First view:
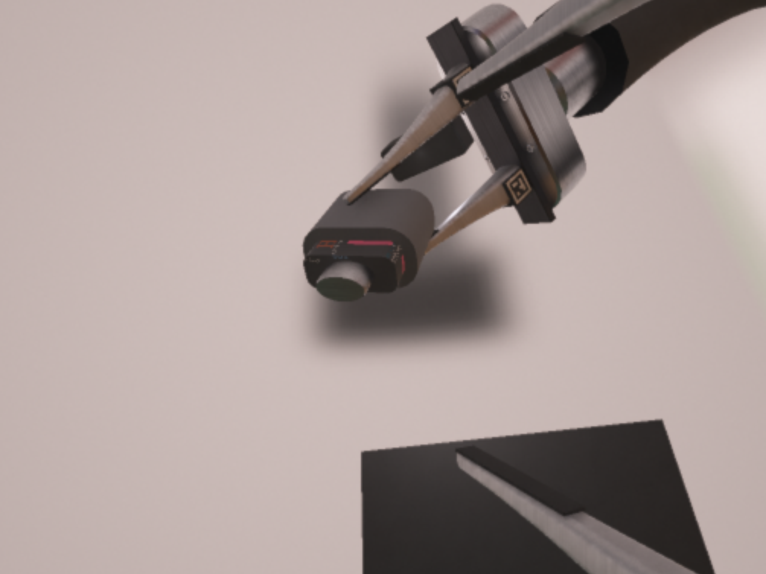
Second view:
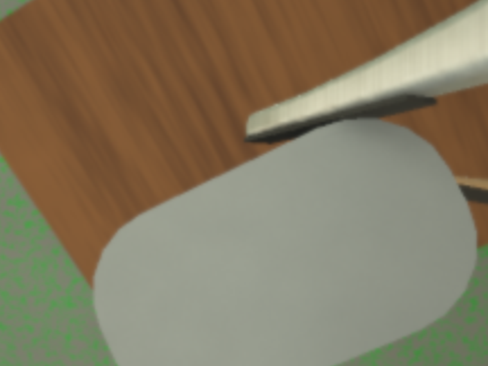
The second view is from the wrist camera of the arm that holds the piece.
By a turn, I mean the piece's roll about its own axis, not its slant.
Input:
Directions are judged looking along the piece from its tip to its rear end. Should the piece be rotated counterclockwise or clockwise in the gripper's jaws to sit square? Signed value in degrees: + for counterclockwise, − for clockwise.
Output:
25.1
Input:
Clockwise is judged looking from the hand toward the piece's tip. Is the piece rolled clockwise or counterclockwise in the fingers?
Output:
Counterclockwise
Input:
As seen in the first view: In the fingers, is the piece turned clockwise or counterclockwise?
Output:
Clockwise
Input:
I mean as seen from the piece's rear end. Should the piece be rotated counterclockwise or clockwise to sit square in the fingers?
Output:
Clockwise
